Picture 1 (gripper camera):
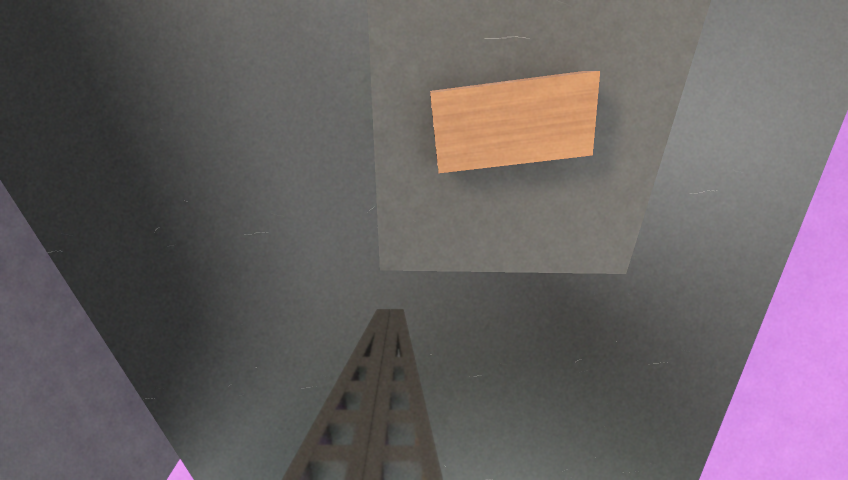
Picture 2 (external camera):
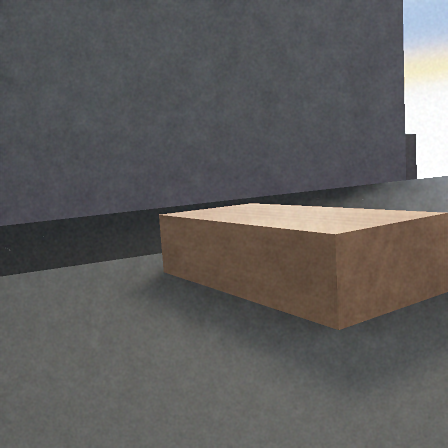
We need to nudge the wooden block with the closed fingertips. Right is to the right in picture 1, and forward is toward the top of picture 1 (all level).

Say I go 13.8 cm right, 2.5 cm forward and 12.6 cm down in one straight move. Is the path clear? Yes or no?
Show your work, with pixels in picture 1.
Path of the gripper's tip: [390, 315] to [645, 144]
Height above the table: 17.6 cm to 5.0 cm
Nothing is in the way.
Answer: Yes
